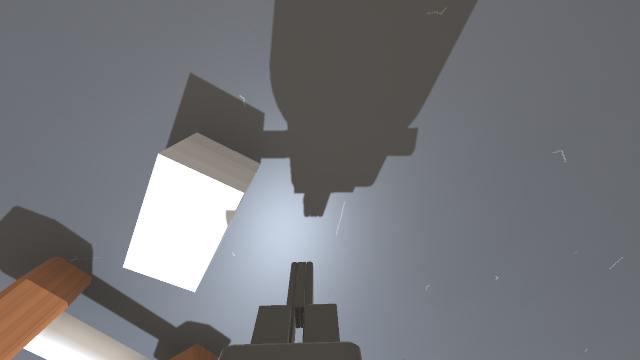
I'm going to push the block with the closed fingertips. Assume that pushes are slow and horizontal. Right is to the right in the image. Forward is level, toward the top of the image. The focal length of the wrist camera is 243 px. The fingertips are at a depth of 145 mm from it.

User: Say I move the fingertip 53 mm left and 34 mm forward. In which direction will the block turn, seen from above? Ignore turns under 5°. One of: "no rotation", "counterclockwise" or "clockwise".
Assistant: counterclockwise
